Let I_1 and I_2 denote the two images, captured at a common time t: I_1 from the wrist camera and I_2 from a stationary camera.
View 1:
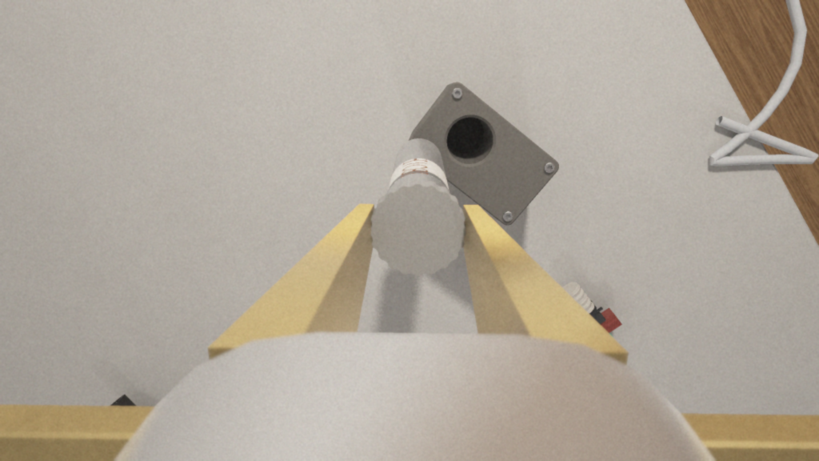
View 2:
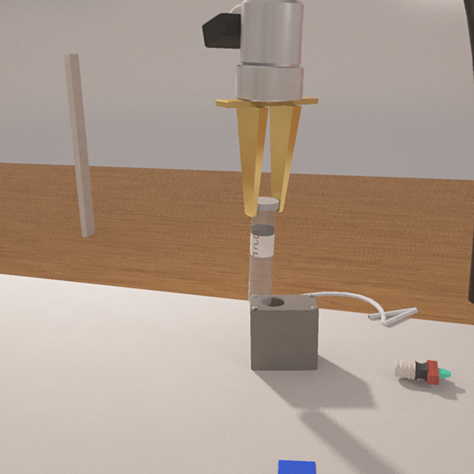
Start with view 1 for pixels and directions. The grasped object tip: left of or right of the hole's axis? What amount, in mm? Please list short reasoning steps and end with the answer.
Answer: Leading end at (418, 161), hole at (470, 141)
Gap along the axis ≈ 10.1 mm
Pushed straight in, it lands at (419, 158)
Its miss has a component of 50.6 px left
Scale that way ≈ 1.75 px/mm
Offset = 50.6 / 1.75 = 28.9 mm
Answer: 28.9 mm left

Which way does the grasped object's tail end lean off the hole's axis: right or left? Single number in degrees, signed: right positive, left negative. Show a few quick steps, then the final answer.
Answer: Leading end at (418, 161)
50 mm back along its center line: (418, 182)
If it were straight, that would be at (416, 176)
The difference has a component of 2.0 px right
At about 2.18 px/mm, that's 2.0 / 2.18 = 0.9 mm
Its tail end leans asin(0.9 / 50) = 1° that way, so its leading end points left
Answer: +1

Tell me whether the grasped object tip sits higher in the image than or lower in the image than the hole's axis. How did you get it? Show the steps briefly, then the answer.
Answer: Leading end at (418, 161), hole at (470, 141)
Gap along the axis ≈ 10.1 mm
Pushed straight in, it lands at (419, 158)
Its miss has a component of 17.9 px down in the image
Scale that way ≈ 1.76 px/mm
Offset = 17.9 / 1.76 = 10.2 mm
Answer: Lower

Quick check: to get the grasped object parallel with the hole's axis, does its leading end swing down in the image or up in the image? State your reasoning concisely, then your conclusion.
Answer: Leading end at (418, 161)
50 mm back along its center line: (418, 182)
If it were straight, that would be at (416, 176)
The difference has a component of 6.1 px down in the image
At about 2.16 px/mm, that's 6.1 / 2.16 = 2.8 mm
Its tail end leans asin(2.8 / 50) = 3° that way, so its leading end points up in the image
Answer: Down

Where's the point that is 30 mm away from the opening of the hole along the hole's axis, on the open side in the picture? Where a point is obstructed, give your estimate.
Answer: (474, 147)

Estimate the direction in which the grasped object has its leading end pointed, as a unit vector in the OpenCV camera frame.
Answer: [0.01, -0.32, 0.95]

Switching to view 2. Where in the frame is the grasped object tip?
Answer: (259, 302)

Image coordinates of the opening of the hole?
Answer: (273, 301)

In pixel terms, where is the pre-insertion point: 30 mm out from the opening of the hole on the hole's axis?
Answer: (273, 277)

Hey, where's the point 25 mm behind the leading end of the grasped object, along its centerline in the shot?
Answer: (260, 281)

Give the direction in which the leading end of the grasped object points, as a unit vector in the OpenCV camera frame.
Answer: [-0.03, 0.95, 0.32]

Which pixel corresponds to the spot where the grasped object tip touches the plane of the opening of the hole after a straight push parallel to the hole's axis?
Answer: (259, 310)

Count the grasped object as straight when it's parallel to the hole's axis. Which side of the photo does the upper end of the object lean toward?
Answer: The right.
